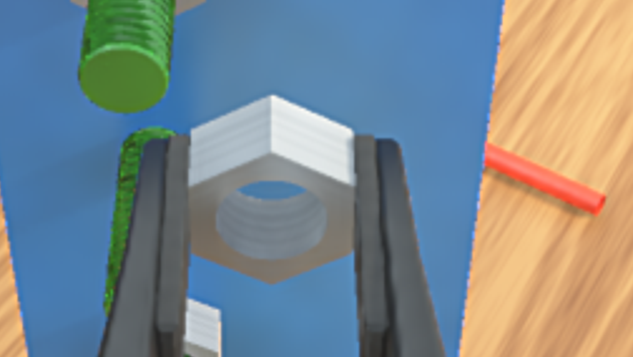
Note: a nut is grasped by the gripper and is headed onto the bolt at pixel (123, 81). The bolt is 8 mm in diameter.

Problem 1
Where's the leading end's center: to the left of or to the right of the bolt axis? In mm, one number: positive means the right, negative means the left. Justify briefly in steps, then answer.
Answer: Leading end at (271, 161), bolt at (123, 81)
Gap along the axis ≈ 8.7 mm
Pushed straight on, it lands at (271, 91)
Its miss has a component of 148.7 px to the right
Scale that way ≈ 11.73 px/mm
Offset = 148.7 / 11.73 = 12.7 mm
=> 12.7

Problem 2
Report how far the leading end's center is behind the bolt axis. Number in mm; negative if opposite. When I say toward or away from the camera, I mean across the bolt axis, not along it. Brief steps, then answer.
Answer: Leading end at (271, 161), bolt at (123, 81)
Gap along the axis ≈ 8.7 mm
Pushed straight on, it lands at (271, 91)
Its miss has a component of 1.5 px away from the viewer
Scale that way ≈ 8.93 px/mm
Offset = 1.5 / 8.93 = 0.2 mm
=> 0.2

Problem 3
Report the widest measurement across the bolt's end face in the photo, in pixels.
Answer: 90 px

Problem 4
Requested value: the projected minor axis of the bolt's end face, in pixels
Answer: 68 px

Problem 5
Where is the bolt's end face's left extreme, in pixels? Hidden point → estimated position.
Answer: (78, 79)

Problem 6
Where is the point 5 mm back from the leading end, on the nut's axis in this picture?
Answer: (271, 204)

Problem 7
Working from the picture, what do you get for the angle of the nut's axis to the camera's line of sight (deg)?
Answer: 43°

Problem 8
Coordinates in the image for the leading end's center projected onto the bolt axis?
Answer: (115, 151)

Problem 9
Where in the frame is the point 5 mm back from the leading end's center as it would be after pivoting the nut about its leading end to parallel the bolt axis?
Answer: (271, 204)

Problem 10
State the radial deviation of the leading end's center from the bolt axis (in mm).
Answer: 12.7 mm
